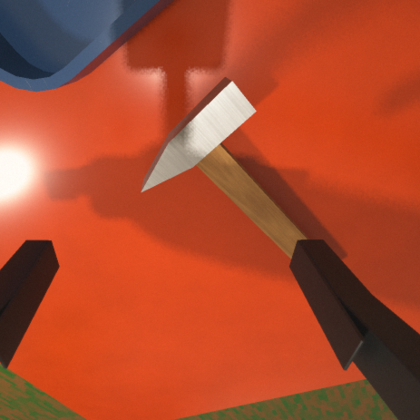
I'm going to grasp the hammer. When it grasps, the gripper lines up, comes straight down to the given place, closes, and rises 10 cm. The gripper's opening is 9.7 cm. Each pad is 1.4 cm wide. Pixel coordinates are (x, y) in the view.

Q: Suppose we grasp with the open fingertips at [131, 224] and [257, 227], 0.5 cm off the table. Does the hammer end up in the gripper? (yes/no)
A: no
